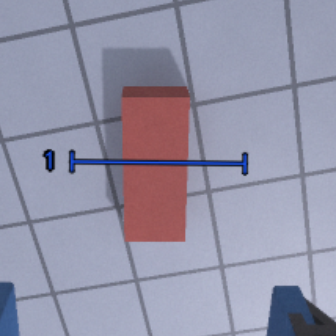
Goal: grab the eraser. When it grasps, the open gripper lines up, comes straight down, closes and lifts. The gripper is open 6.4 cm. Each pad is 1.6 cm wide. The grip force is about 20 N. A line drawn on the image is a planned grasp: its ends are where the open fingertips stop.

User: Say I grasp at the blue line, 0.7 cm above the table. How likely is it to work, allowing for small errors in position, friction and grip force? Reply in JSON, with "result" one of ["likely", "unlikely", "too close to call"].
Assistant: {"result": "likely"}
